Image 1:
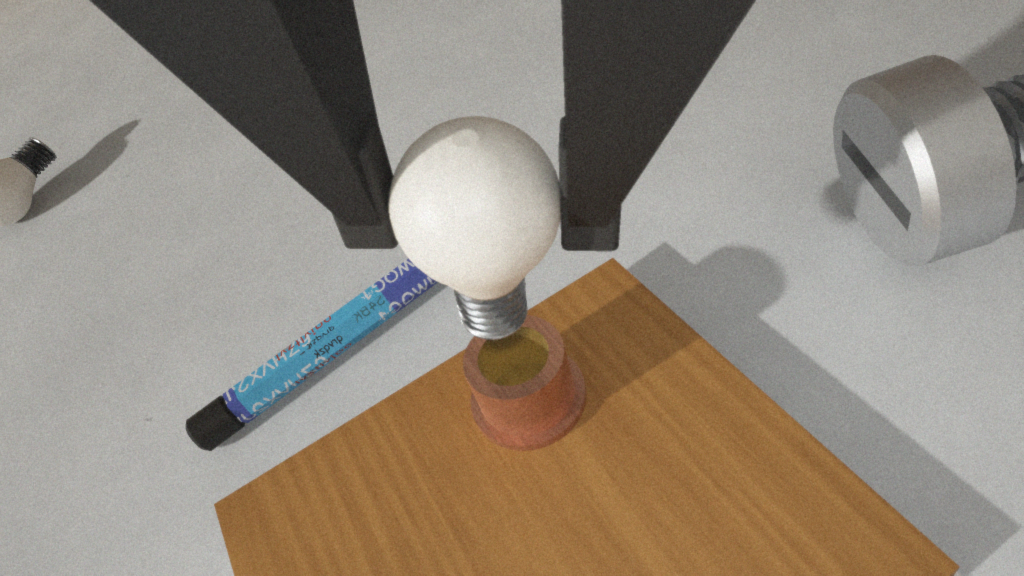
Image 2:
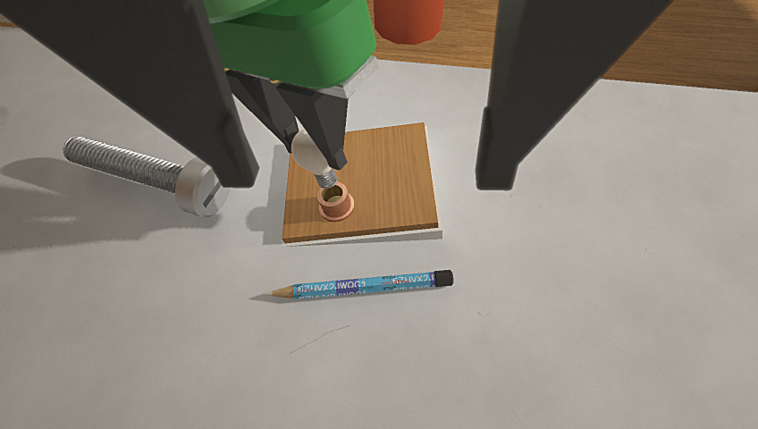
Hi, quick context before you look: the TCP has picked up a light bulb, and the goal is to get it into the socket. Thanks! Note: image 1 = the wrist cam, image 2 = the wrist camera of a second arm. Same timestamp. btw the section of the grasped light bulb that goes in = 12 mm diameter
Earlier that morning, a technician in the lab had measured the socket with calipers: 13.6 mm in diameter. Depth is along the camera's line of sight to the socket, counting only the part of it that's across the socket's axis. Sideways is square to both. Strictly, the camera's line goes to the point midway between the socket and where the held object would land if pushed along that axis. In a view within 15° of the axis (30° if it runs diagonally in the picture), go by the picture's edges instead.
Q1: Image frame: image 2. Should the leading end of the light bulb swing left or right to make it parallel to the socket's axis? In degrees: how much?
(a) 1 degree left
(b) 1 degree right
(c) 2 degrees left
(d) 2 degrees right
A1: c
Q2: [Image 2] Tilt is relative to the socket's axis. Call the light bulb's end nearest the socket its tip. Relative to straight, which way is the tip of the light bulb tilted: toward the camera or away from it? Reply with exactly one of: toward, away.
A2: toward
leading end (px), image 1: [494, 312]
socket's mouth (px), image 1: [512, 355]
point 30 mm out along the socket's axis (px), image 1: [470, 241]
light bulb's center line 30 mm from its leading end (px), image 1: [473, 187]
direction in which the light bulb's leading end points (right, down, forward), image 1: [0.08, 0.61, 0.79]
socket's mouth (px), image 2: [332, 193]
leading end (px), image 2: [328, 182]
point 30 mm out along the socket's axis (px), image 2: [320, 163]
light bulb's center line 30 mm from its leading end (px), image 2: [311, 144]
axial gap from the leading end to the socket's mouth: 12.5 mm
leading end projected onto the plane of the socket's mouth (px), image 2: [332, 194]
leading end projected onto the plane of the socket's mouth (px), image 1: [510, 355]
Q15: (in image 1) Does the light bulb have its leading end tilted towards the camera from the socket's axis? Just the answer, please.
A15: no
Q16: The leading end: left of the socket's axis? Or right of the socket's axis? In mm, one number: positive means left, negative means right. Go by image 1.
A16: 0.5
